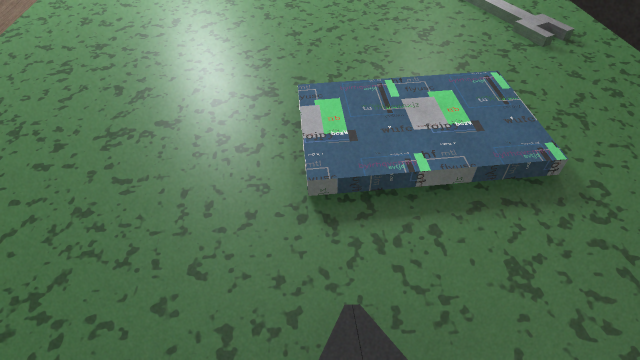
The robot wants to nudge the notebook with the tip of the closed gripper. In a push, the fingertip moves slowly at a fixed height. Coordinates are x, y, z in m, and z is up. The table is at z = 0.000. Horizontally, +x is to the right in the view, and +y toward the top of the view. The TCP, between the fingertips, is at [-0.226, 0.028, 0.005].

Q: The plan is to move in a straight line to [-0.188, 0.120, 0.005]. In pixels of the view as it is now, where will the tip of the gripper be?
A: [410, 149]

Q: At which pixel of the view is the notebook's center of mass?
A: [415, 125]

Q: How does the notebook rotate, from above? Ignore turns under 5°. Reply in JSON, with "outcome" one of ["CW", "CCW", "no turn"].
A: {"outcome": "no turn"}

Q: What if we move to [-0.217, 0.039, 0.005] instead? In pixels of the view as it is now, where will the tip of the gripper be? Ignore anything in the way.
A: [372, 285]

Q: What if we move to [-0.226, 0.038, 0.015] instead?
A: [351, 276]

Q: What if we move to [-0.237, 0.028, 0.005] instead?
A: [323, 311]
